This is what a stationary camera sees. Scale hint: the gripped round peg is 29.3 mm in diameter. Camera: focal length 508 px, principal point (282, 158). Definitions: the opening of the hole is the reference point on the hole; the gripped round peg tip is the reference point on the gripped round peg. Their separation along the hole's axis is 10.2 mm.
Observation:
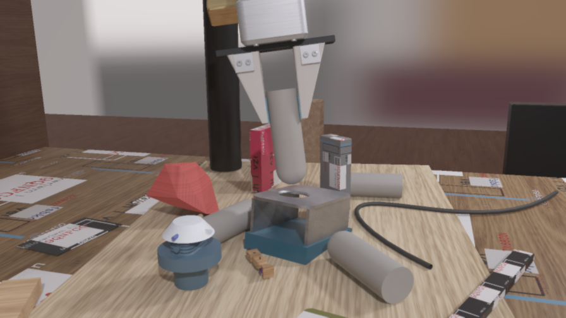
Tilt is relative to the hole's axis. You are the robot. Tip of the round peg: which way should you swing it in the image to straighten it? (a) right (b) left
b

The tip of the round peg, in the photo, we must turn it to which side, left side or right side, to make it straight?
left

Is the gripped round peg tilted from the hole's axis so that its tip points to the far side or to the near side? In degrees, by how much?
far side, 1°

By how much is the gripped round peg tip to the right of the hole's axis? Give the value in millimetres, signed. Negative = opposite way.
-1.1

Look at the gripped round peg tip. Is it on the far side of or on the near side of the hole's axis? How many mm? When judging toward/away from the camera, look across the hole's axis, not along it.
Can't tell exactly from this view: probably between 20.0 mm to the near side and 1.0 mm to the far side. I'd look again from closer, or from another side.
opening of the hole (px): (293, 193)
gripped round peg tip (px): (293, 183)
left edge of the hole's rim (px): (278, 192)
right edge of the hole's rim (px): (308, 194)
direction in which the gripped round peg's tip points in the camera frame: [0.13, 0.98, 0.13]
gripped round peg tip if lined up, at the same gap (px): (294, 183)
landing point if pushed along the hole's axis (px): (292, 194)
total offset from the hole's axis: 2.8 mm
